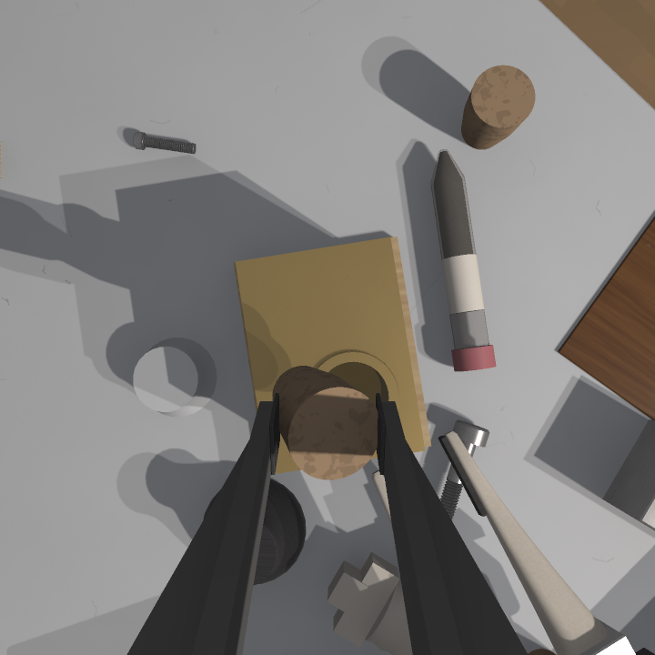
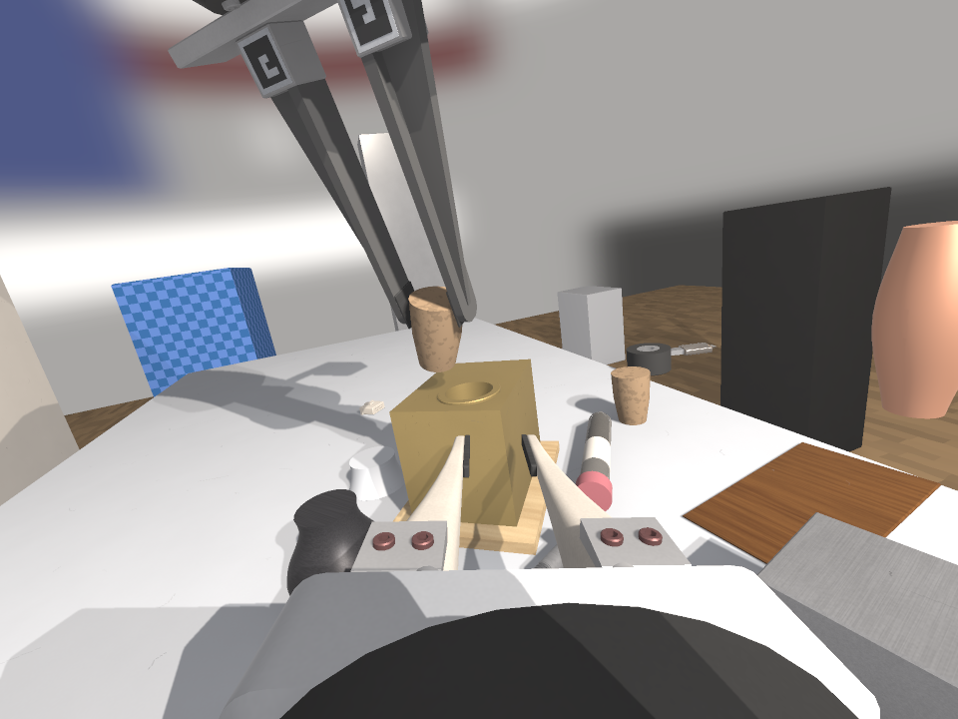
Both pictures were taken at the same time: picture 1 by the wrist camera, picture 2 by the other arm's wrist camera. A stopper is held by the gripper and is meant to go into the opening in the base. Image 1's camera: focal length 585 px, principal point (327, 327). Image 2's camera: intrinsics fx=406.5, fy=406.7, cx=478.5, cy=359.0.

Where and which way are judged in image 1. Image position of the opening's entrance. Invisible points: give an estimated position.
(353, 397)
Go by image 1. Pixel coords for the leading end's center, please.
(301, 394)
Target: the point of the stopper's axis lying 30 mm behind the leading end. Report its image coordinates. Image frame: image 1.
(329, 427)
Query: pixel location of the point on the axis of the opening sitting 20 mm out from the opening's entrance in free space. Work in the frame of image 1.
(354, 402)
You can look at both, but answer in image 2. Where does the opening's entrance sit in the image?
(468, 390)
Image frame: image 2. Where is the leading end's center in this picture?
(437, 361)
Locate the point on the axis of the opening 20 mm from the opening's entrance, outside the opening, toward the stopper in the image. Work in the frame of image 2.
(462, 351)
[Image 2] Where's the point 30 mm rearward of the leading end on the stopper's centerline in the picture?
(436, 308)
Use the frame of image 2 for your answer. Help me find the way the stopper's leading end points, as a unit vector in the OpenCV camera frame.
[-0.05, 0.82, 0.57]
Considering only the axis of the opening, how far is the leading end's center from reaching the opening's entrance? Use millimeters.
14.3 mm
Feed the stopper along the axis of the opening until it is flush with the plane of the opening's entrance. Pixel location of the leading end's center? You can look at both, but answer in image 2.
(442, 387)
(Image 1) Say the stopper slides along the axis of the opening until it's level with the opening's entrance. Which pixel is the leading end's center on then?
(303, 390)
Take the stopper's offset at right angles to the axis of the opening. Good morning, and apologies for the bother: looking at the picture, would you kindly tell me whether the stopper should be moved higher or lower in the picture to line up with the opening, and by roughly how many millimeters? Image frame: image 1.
Lower, by 2.2 mm
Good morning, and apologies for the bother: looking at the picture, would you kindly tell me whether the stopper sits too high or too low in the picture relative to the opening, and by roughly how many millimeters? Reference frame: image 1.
Too high, by 2.2 mm
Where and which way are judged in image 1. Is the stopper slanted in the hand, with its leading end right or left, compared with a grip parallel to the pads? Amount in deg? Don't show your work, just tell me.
Left, 17 degrees
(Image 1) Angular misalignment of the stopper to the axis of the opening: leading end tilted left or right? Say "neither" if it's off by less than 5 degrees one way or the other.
Left
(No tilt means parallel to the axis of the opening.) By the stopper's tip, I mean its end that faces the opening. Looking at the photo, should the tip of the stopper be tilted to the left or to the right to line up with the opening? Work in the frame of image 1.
To the right.
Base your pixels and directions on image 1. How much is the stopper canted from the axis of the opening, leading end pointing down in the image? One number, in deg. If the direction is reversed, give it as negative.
-13
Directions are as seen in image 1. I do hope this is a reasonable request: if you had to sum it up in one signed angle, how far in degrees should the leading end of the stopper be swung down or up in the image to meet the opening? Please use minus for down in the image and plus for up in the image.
-13°
